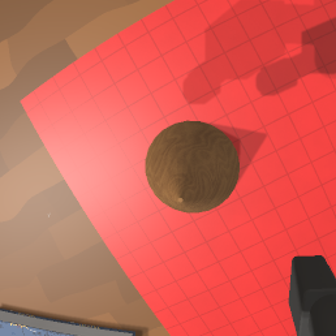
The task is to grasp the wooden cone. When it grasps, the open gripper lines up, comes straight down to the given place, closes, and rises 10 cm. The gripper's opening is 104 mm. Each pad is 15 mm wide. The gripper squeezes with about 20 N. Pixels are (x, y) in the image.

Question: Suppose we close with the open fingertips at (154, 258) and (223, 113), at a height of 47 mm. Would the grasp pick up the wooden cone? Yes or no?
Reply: Yes
